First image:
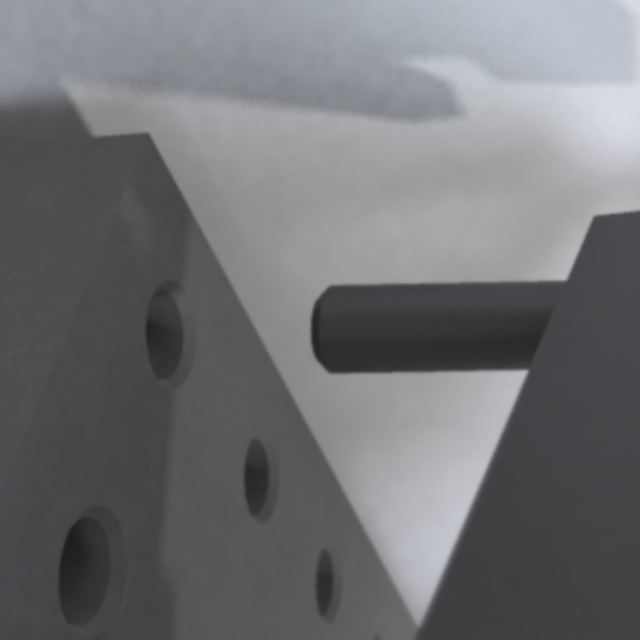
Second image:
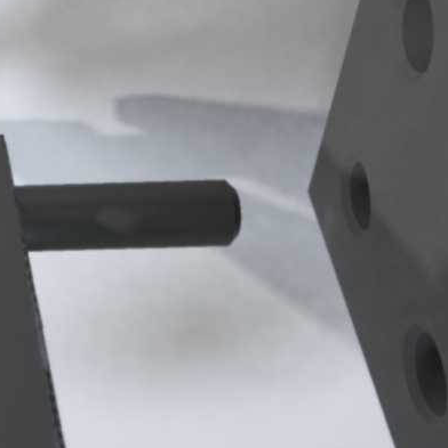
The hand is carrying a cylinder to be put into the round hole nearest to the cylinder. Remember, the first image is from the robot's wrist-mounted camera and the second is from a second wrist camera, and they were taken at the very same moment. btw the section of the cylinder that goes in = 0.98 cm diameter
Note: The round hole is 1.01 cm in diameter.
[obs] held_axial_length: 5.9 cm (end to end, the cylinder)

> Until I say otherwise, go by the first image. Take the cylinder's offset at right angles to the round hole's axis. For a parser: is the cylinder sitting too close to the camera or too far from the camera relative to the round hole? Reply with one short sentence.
It is too close to the camera.
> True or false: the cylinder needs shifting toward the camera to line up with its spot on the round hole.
False
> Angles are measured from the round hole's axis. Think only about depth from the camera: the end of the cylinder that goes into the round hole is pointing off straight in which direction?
Toward the camera
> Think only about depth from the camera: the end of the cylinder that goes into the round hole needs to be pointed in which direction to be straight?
Away from the camera
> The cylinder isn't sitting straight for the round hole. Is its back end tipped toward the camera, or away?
Away
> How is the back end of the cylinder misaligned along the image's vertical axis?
Tilted down
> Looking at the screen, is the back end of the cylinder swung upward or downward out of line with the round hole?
downward
